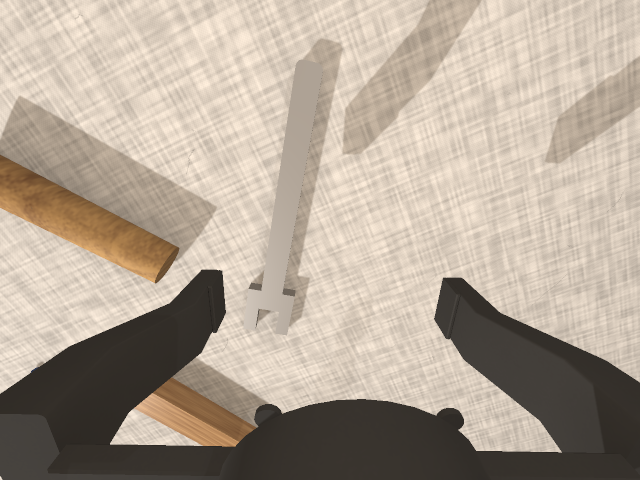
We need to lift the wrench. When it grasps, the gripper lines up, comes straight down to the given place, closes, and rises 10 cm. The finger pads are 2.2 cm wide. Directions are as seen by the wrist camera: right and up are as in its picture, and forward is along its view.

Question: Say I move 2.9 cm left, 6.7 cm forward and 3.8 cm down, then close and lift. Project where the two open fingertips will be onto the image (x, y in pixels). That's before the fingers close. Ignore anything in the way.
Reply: (213, 330) and (357, 334)

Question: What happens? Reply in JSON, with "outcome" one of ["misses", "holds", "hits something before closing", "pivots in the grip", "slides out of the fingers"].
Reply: {"outcome": "holds"}

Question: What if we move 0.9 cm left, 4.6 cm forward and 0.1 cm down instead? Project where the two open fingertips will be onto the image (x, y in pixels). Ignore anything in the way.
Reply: (233, 281) and (393, 286)

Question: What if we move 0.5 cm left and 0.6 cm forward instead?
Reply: (218, 290) and (423, 296)

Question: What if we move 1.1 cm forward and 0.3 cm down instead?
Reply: (232, 293) and (430, 300)

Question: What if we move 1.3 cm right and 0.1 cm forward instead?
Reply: (253, 291) and (465, 298)
